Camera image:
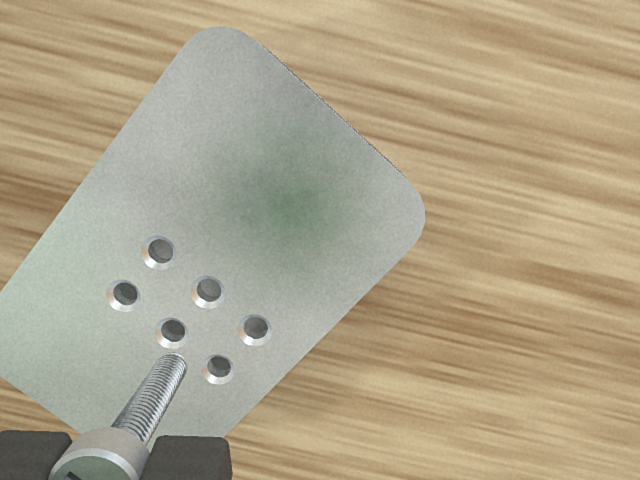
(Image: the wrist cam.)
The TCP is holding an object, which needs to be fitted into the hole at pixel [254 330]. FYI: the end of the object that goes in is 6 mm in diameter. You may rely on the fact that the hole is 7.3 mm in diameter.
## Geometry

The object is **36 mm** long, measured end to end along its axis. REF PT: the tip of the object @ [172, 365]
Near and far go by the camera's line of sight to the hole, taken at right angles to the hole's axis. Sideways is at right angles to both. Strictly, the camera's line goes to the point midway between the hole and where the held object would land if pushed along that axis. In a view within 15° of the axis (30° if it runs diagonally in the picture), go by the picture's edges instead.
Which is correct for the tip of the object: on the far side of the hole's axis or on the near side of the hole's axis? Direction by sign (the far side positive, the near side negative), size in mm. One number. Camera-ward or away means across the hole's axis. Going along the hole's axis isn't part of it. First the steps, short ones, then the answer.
Leading end at [172, 365], hole at [254, 330]
Gap along the axis ≈ 47.7 mm
Pushed straight in, it lands at [228, 279]
Its miss has a component of 34.5 px to the near side
Scale that way ≈ 3.18 px/mm
Offset = 34.5 / 3.18 = 10.8 mm
Answer: -10.8

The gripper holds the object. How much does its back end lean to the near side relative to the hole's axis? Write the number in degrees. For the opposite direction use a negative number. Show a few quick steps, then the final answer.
If it were straight, the object would be seen about 35° from end-on
It's seen about 29° from end-on
Its back end leans 35 - 29 = 6° to the near side, so its leading end points to the far side
Answer: 6

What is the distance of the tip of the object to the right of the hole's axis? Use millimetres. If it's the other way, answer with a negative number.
-13.4
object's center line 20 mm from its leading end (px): [136, 422]
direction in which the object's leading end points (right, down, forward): [-0.02, -0.18, 0.98]
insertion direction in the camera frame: [0.04, -0.27, 0.96]
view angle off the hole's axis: 28°
